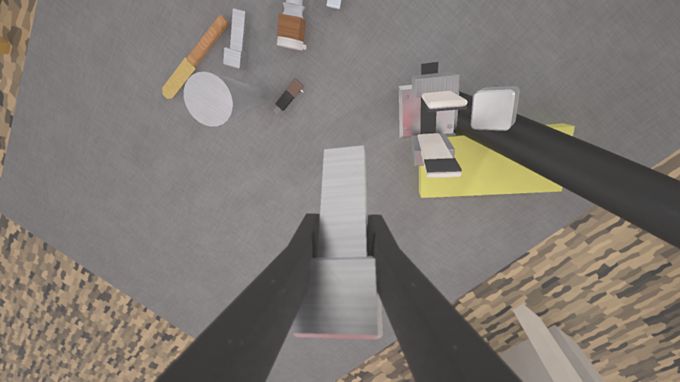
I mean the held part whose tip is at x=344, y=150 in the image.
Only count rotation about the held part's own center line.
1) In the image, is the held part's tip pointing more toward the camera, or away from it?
away

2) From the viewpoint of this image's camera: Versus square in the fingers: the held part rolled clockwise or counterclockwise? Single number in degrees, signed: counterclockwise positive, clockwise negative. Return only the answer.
+11

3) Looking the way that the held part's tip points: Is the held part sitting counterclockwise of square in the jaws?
yes

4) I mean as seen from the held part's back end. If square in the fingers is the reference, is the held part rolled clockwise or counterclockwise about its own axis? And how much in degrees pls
11° counterclockwise

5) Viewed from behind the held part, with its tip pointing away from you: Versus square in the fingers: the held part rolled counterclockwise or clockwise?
counterclockwise
